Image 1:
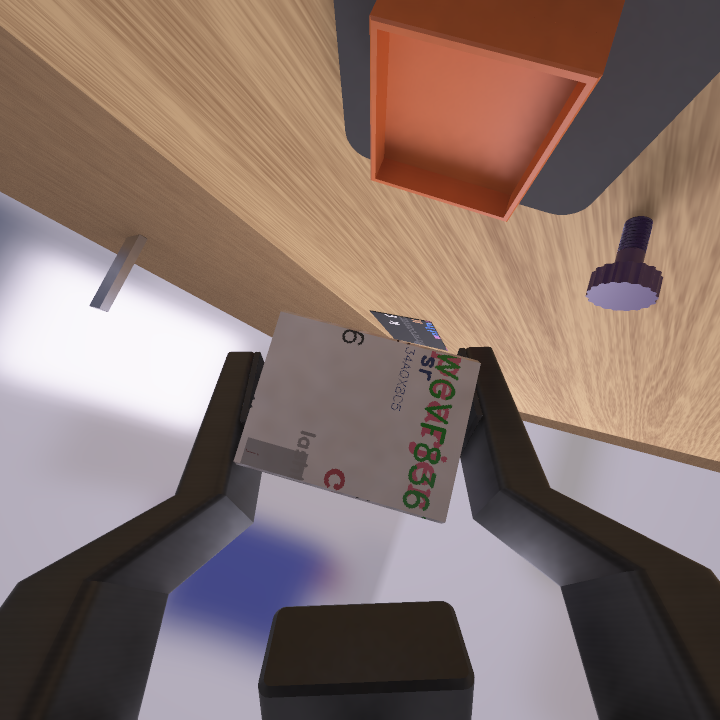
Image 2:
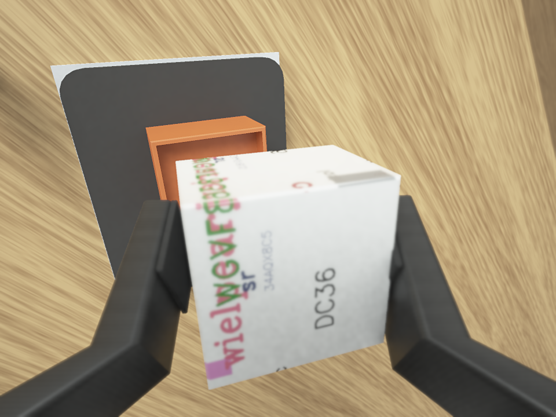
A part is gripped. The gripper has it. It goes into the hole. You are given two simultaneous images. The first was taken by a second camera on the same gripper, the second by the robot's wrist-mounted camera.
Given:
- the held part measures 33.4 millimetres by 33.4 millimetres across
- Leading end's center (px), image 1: (376, 352)
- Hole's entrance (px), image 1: (453, 143)
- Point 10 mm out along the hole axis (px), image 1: (438, 182)
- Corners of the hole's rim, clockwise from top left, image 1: (377, 29), (586, 83), (503, 218), (375, 178)
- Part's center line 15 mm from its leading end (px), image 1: (358, 422)
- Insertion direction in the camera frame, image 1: [0.35, -0.92, 0.17]
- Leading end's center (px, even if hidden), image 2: (262, 224)
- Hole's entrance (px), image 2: (218, 187)
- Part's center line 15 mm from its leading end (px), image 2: (282, 256)
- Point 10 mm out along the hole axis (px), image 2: (225, 197)
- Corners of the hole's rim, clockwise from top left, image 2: (156, 145), (262, 131), (268, 221), (175, 243)
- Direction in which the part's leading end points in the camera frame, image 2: [-0.29, -0.35, 0.89]
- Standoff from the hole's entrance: 46.7 mm
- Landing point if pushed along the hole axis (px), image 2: (215, 167)
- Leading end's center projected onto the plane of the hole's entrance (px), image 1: (446, 169)
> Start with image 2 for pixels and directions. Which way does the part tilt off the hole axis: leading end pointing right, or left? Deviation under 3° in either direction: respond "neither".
Right
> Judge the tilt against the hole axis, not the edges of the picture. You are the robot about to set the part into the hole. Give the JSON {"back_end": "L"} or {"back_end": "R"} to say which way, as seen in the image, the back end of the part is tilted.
{"back_end": "L"}
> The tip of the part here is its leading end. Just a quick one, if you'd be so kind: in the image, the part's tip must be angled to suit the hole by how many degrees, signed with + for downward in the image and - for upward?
-2°
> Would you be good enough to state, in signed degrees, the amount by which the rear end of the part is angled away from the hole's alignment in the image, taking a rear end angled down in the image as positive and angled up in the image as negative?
-2°
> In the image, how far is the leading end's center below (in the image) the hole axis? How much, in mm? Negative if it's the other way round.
-7.4
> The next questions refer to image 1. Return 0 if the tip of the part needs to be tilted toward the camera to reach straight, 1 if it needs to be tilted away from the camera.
1
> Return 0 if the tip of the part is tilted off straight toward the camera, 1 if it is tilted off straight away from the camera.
0
